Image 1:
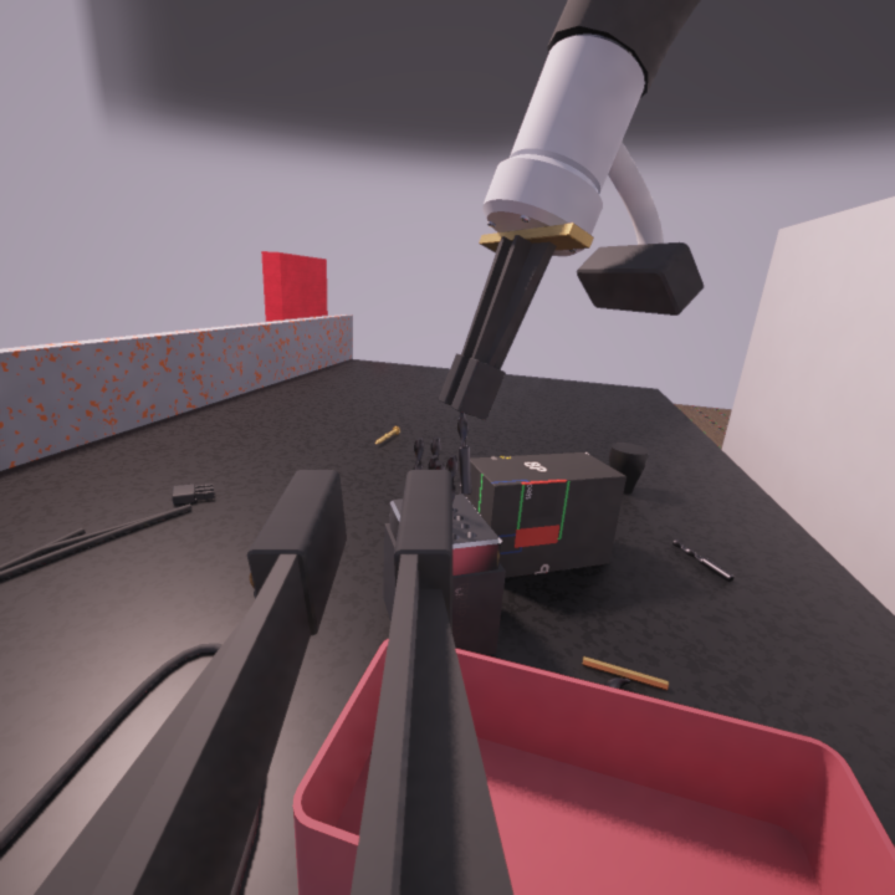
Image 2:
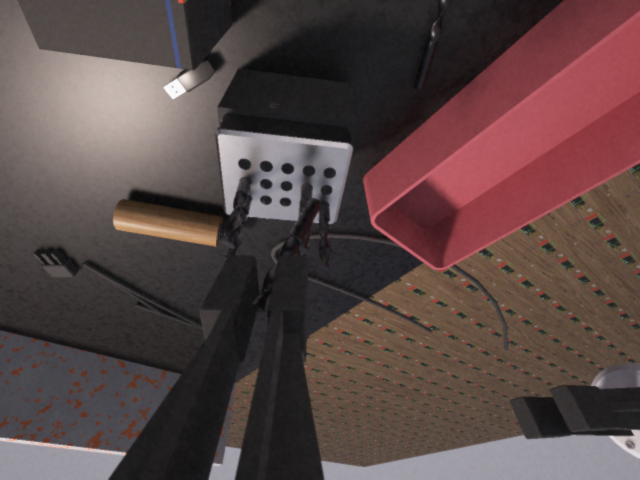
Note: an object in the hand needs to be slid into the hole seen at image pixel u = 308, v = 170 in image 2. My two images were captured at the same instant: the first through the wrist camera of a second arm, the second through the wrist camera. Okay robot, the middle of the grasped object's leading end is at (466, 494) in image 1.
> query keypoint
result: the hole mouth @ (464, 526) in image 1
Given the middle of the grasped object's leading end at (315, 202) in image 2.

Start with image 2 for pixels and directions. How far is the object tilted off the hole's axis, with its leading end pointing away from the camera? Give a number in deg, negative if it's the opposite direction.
1
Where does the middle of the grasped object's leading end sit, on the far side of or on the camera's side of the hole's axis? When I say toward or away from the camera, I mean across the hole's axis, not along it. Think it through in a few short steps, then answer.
Image 2: leading end at (315, 202), hole at (308, 170)
Image 1: leading end at (466, 494), hole at (464, 526)
Let g be the gap along the axis, d the offset away from image 2's camera, and s the offset to the right in image 2
s ≈ 3.3 mm
In image 2 it looks 14.7 mm out along the axis: 0.54 g + 0.84 d - 0.02 s = 14.7
In image 1 it looks 18.6 mm out along the axis: 0.88 g - 0.22 d - 0.41 s = 18.6
Solving: g = 23.3 mm, d = 2.6 mm
Answer: far side
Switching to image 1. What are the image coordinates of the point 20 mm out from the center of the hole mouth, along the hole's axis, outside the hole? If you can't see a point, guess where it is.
(467, 496)
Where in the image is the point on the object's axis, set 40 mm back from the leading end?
(462, 426)
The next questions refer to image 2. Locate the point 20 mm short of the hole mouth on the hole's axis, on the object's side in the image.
(308, 194)
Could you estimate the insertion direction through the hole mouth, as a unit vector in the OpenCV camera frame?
[0.00, -0.71, 0.70]
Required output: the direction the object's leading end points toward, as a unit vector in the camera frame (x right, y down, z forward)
[0.31, -0.66, 0.68]
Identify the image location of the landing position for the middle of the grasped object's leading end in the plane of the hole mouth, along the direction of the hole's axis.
(315, 175)
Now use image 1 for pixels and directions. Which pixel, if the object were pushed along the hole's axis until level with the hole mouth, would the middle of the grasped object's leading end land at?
(463, 529)
